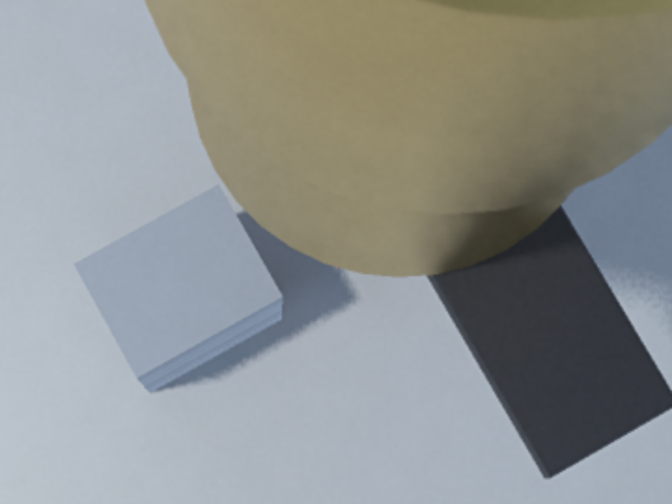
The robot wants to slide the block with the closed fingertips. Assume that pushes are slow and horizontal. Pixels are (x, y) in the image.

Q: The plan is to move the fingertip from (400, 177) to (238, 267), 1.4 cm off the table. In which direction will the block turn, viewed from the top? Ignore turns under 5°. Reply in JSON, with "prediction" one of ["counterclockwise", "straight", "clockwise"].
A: {"prediction": "straight"}
